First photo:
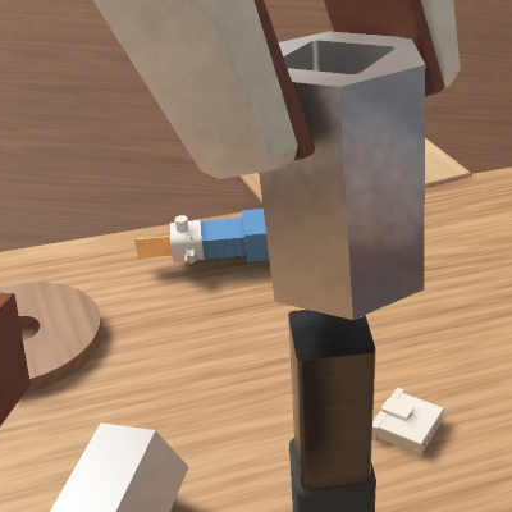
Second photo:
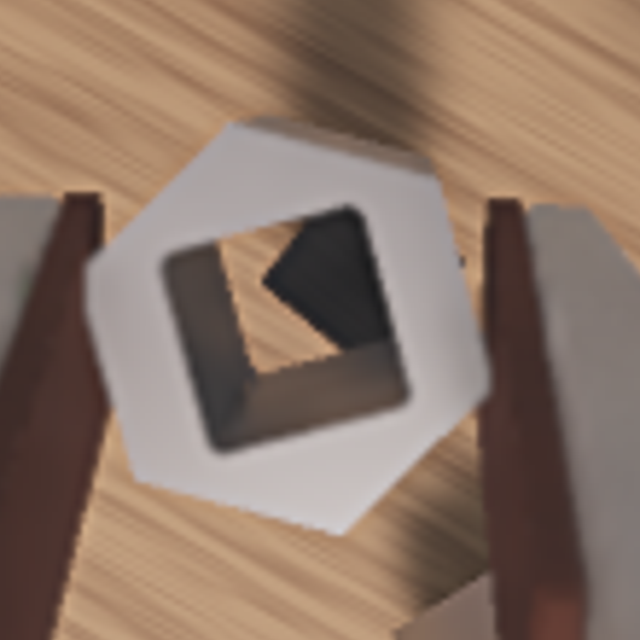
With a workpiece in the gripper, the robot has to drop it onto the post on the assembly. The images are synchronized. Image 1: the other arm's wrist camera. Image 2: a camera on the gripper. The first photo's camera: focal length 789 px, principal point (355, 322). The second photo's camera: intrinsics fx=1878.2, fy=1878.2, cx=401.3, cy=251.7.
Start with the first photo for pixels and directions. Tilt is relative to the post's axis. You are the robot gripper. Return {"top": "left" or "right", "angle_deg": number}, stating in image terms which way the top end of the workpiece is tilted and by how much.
{"top": "left", "angle_deg": 3}

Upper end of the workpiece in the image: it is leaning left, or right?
left

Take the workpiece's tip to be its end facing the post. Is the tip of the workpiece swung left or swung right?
It's swung right.

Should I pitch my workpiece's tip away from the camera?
Yes.

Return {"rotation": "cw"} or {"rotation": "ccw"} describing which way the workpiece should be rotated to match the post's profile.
{"rotation": "ccw"}

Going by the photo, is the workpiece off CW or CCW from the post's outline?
It's off 36° CW.

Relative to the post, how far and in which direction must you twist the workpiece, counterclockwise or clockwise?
Twist it 36° counterclockwise.

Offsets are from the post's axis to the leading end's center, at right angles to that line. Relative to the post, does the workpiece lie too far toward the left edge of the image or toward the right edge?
It lies too far toward the right edge.

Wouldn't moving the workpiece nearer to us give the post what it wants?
Yes

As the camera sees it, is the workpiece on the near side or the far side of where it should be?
the far side
